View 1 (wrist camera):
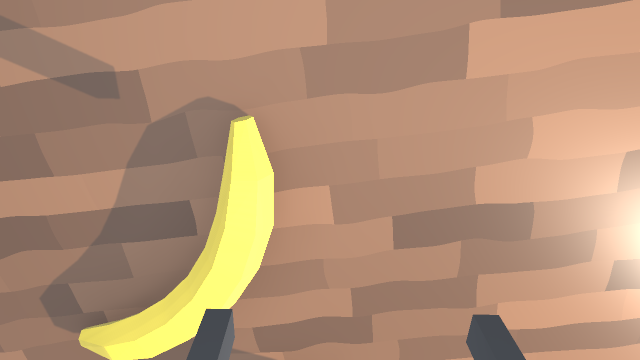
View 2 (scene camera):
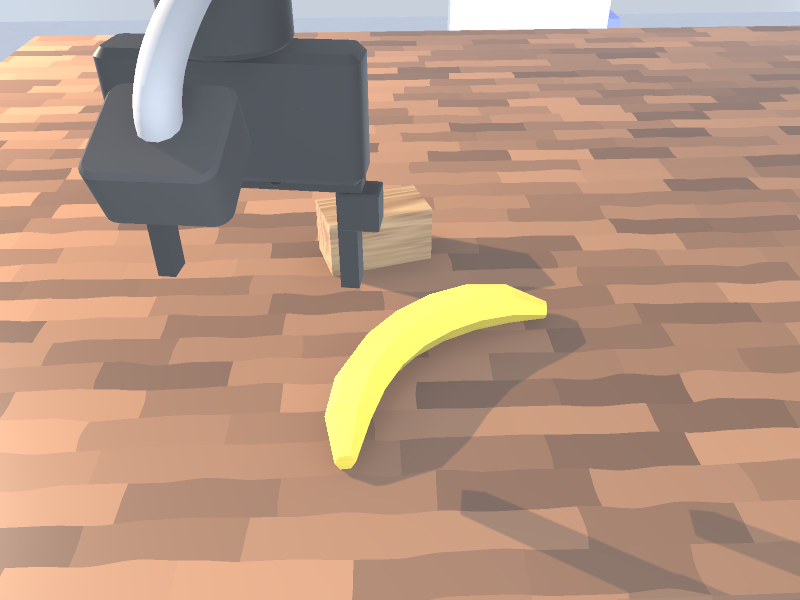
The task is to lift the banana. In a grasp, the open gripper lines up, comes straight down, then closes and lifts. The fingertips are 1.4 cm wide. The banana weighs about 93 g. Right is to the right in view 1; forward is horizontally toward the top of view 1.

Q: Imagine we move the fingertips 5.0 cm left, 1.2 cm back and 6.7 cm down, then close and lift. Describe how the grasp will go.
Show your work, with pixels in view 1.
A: Open fingertips: (170, 247) and (330, 251)
Their height above the table: 1.1 cm
Way in: clear.
The fingers overlap it by 1.7 cm from their tips.
Width at the pads: 4.0 cm
Once gripped, the pads press on it head-on.
Weight: about 93 g
Center of mass: (197, 279), 2.8 cm horizontally from the middle of where it's gripped
The pads can hold that.
Answer: It's held firmly, and lifts cleanly.

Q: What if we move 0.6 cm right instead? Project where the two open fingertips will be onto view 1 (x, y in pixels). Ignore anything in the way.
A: (249, 322) and (484, 327)

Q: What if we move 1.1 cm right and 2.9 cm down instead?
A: (273, 273) and (469, 277)
